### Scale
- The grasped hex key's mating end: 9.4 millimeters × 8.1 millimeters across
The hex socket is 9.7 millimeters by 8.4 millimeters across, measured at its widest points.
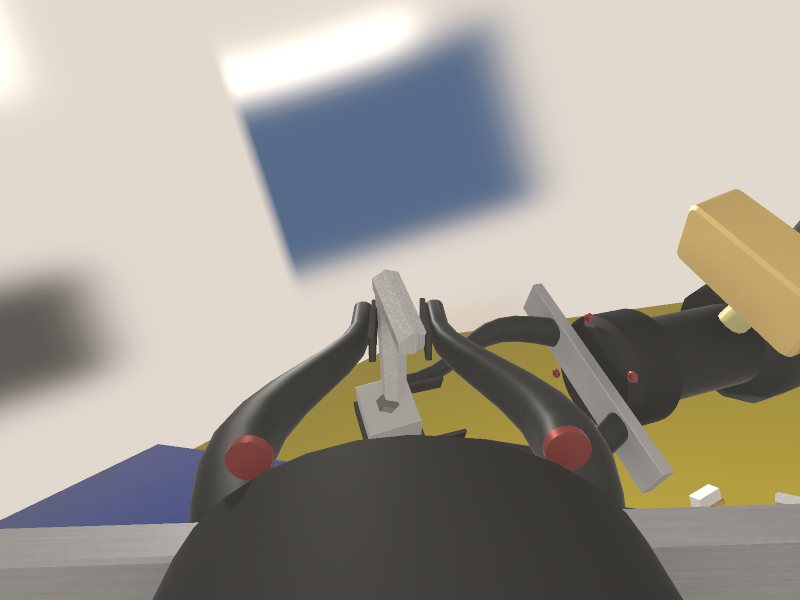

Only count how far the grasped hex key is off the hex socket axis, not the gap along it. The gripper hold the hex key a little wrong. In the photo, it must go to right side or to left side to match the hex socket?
Left side
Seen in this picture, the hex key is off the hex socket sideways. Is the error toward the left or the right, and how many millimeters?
Toward the right, 3 mm
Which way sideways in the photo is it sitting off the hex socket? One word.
right
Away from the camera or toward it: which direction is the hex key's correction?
Away from the camera.
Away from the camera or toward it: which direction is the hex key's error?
Toward the camera.
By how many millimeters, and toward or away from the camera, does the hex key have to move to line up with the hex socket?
2 mm away from the camera.
